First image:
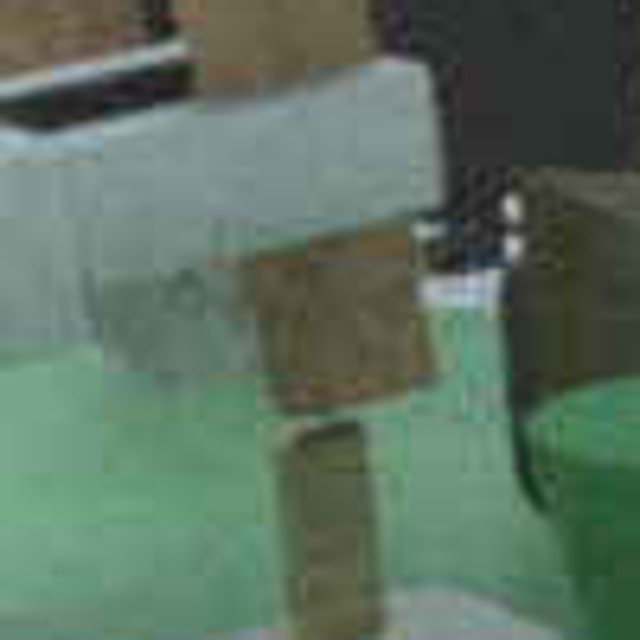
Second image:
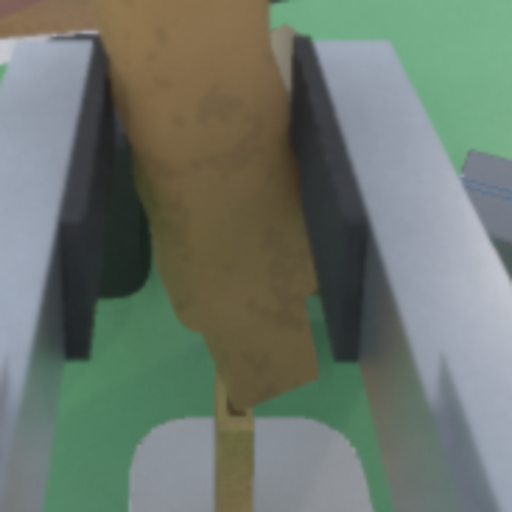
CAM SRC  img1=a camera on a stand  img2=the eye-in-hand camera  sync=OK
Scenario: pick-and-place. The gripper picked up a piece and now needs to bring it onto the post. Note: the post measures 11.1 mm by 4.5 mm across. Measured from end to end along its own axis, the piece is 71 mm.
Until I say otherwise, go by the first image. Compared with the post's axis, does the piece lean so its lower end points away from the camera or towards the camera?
Towards
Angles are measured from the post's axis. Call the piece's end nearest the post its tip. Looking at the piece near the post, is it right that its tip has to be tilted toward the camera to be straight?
No
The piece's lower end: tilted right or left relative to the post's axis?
Right
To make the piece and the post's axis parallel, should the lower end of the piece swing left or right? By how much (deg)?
Left, 6°
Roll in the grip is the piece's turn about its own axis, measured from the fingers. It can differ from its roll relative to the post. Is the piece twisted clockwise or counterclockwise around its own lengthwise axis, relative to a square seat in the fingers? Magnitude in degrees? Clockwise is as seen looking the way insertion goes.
Counterclockwise, 16°
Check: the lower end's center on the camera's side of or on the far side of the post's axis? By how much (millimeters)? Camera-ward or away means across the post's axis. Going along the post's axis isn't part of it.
0 mm
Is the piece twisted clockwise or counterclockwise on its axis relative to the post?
Counterclockwise
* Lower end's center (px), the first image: (358, 401)
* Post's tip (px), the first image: (317, 425)
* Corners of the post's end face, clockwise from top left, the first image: (281, 431), (344, 416), (353, 419), (291, 435)
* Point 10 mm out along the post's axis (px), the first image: (309, 347)
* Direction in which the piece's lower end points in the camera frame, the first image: [0.21, 0.98, 0.02]
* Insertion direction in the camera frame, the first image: [0.12, 0.97, 0.20]
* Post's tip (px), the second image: (234, 387)
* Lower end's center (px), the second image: (253, 344)
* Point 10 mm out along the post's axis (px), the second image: (235, 324)
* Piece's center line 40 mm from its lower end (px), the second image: (194, 85)
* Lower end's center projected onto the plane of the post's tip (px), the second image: (253, 360)
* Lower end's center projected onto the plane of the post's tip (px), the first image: (360, 422)
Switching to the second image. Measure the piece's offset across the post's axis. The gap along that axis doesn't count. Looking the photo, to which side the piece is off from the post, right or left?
Right
